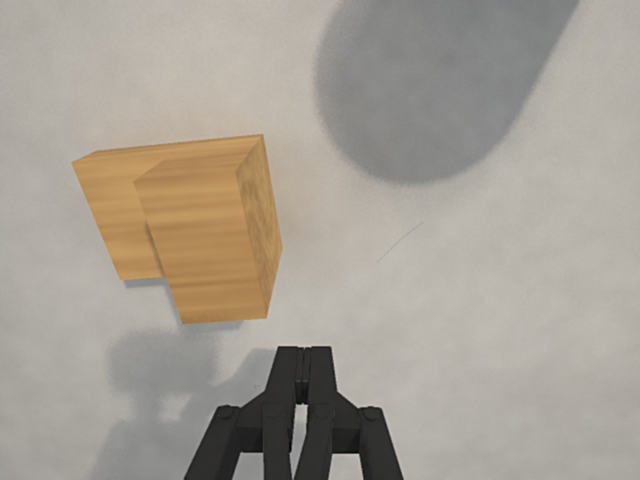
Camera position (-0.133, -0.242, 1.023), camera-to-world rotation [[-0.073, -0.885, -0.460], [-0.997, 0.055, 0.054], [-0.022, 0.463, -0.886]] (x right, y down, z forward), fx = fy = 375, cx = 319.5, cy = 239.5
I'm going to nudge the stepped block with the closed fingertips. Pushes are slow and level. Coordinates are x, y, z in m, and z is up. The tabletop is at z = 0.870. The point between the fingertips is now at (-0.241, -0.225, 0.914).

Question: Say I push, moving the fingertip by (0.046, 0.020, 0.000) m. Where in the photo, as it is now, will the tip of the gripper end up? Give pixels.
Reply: (234, 261)

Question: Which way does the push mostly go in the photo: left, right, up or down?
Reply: up

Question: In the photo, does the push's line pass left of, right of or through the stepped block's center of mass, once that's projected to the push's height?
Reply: Right of it

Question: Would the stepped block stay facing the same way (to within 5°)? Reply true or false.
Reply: false

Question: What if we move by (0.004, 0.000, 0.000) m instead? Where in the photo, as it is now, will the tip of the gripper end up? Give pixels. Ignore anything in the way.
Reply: (304, 350)

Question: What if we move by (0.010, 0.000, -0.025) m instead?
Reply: (306, 298)

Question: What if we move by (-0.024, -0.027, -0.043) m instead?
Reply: (365, 329)

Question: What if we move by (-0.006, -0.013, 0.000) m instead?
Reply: (337, 367)

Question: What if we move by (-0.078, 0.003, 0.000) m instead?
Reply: (313, 475)

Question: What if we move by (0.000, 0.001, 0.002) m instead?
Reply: (301, 361)

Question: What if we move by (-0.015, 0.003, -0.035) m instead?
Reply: (305, 327)
